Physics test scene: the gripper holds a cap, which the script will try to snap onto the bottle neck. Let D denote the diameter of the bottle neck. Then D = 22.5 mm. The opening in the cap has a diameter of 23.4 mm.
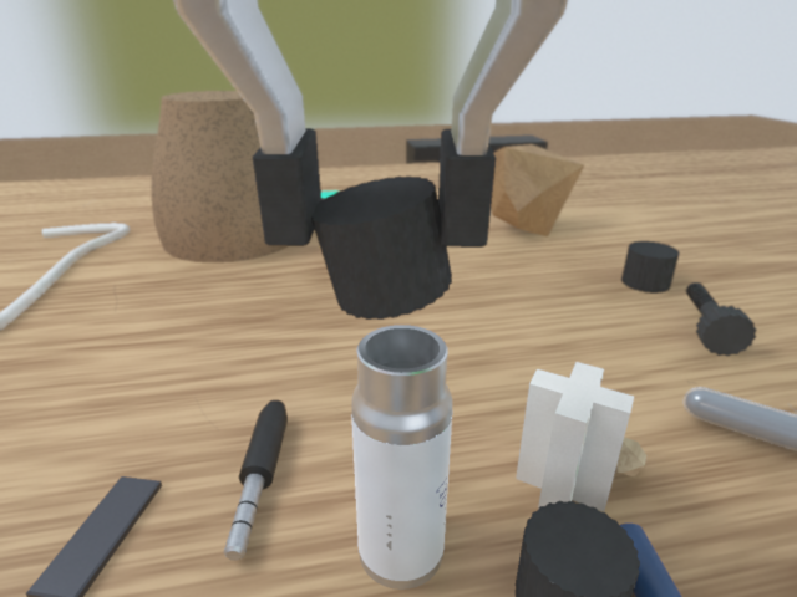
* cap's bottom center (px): (394, 287)
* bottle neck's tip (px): (402, 347)
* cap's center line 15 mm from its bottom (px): (380, 232)
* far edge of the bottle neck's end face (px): (402, 325)
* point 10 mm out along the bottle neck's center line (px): (402, 311)
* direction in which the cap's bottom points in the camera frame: [0.21, 0.85, 0.48]
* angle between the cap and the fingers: 12°
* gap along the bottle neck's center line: 12.3 mm
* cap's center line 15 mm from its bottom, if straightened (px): (394, 230)
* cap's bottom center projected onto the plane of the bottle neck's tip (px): (394, 329)

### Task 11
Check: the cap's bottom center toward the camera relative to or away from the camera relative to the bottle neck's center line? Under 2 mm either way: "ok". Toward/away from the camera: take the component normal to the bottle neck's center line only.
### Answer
away

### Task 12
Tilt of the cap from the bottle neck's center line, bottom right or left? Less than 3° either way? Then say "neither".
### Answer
right

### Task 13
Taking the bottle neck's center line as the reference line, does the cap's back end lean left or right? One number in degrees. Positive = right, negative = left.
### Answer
-12

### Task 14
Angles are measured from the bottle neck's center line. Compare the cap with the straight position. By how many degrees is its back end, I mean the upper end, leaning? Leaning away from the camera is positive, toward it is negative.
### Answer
-2°

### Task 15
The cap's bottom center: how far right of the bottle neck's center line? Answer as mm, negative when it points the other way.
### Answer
-2.0
